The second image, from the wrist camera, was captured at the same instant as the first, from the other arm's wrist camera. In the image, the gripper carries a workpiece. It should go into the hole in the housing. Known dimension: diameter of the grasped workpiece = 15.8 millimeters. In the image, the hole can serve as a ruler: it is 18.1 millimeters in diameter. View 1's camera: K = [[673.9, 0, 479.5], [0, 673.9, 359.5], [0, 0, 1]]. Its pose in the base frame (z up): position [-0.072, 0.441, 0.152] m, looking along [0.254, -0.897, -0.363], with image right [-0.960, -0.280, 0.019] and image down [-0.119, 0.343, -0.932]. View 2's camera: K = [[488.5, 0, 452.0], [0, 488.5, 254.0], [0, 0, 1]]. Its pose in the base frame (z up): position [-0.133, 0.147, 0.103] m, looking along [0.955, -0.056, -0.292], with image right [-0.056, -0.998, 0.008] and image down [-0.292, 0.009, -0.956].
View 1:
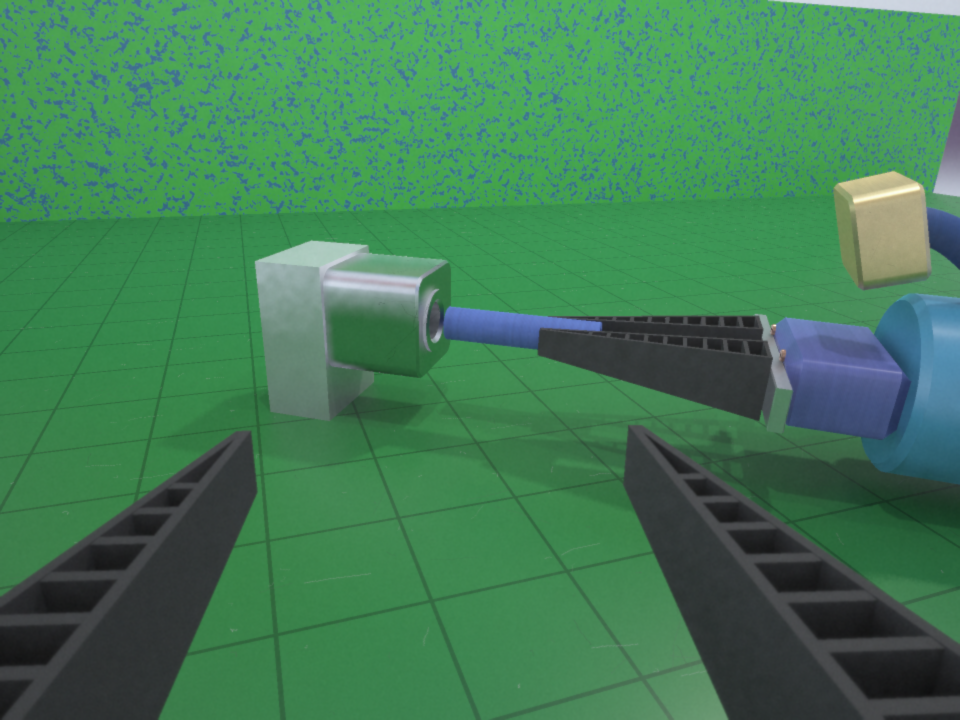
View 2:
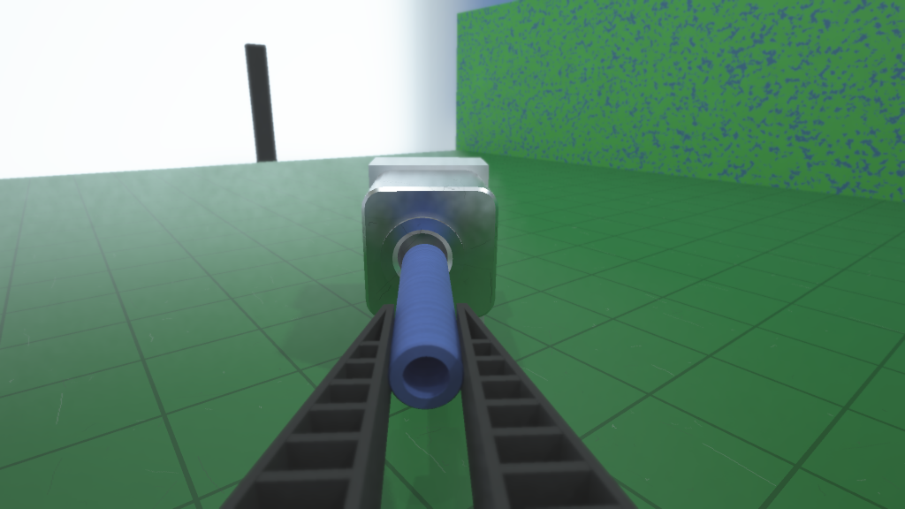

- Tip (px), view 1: (448, 322)
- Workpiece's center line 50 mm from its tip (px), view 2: (425, 328)
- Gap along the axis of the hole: 5.8 mm

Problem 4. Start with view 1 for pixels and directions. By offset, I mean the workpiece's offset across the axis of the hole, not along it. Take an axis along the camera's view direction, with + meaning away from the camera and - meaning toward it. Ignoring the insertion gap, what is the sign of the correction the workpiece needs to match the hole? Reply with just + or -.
-

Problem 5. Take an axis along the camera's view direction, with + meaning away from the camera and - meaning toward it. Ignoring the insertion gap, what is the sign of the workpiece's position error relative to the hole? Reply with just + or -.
+
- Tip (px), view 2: (424, 265)
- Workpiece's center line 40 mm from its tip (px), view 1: (529, 331)
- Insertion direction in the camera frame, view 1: [-0.96, -0.12, 0.25]
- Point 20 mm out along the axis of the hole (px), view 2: (422, 277)
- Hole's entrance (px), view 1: (436, 320)
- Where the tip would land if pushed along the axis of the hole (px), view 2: (424, 260)
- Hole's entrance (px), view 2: (422, 259)

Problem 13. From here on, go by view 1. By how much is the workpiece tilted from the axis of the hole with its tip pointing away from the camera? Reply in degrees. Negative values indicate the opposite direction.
0
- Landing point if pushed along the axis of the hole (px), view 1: (437, 321)
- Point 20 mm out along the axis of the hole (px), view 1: (476, 325)

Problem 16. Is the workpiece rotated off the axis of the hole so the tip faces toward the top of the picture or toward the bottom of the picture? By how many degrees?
0°
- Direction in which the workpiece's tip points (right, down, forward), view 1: [-0.96, -0.12, 0.25]
